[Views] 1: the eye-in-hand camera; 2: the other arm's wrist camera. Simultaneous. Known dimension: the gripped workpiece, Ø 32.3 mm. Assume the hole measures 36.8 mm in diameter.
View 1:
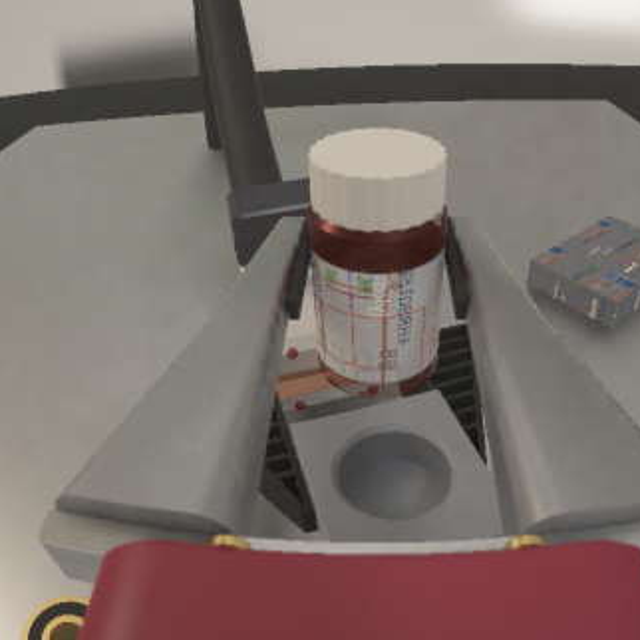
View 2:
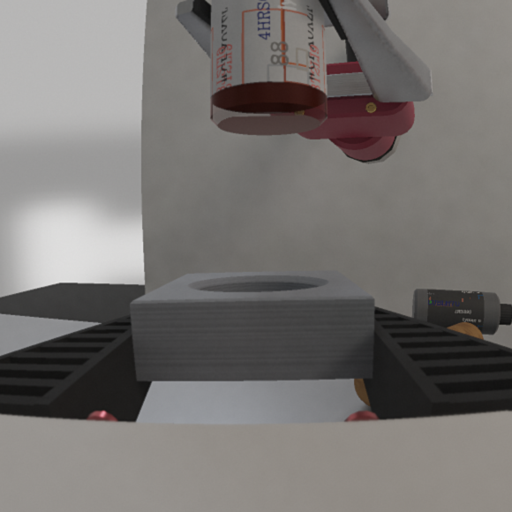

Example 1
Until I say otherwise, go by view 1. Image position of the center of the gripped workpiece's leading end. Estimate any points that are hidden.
(377, 362)

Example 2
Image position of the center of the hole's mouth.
(394, 469)

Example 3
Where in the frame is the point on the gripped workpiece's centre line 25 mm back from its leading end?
(377, 288)

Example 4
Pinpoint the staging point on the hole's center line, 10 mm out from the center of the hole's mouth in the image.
(395, 450)

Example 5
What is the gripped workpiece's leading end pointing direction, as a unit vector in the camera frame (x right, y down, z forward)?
[0.00, 0.90, 0.44]

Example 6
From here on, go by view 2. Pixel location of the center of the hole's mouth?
(258, 282)

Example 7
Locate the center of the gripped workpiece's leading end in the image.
(269, 124)

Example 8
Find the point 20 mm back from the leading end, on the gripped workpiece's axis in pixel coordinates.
(268, 59)

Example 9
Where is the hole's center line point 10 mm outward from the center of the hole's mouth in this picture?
(257, 247)

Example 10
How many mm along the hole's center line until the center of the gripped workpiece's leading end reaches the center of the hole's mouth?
44.6 mm

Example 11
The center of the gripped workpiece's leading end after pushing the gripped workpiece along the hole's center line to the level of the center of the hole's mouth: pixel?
(272, 284)

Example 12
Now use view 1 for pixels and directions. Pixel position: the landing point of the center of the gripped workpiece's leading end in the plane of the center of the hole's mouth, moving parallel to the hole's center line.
(377, 461)

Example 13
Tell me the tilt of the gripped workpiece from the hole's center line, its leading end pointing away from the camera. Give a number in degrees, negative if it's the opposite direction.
0.0

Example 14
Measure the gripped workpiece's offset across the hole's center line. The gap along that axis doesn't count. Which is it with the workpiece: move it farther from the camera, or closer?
Move it closer to the camera, 3.1 mm.

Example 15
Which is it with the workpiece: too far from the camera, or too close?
Too far from the camera, 3.1 mm.
